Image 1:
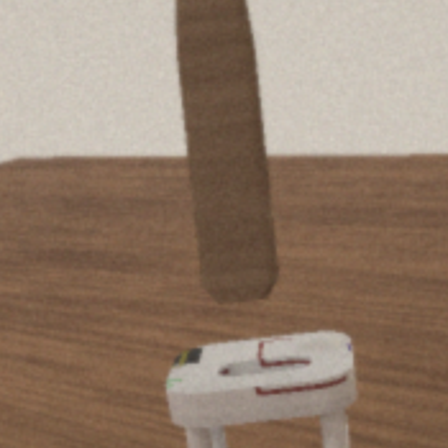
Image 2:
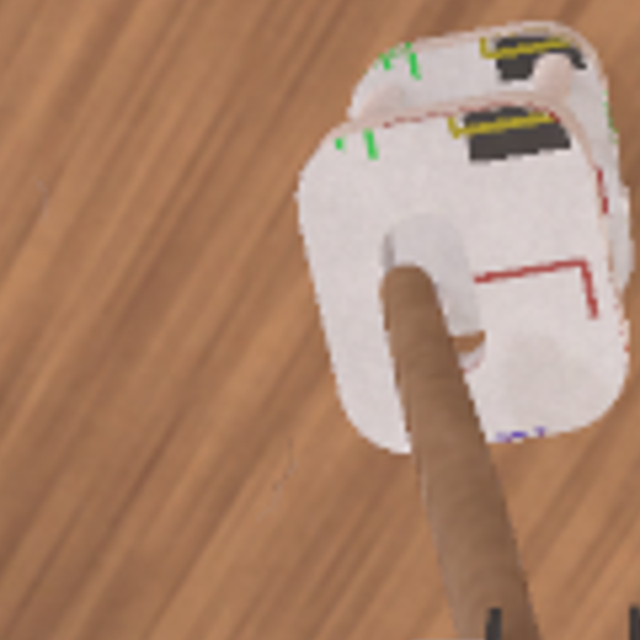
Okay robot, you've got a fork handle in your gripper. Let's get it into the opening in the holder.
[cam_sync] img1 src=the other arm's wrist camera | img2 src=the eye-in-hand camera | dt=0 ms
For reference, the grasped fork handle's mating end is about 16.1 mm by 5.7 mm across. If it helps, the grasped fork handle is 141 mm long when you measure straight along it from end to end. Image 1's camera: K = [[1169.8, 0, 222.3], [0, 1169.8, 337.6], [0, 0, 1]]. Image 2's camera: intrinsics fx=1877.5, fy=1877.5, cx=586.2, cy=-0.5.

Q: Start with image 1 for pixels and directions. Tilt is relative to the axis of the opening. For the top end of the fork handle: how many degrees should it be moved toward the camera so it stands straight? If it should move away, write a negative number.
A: +13°

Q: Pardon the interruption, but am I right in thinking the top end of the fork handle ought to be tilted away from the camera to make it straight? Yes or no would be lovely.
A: No

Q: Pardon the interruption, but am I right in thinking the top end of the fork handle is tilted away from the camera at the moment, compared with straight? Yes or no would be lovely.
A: Yes

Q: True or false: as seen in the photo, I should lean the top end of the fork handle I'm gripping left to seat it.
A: True

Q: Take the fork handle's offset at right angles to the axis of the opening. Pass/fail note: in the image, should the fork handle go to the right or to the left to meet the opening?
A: To the right
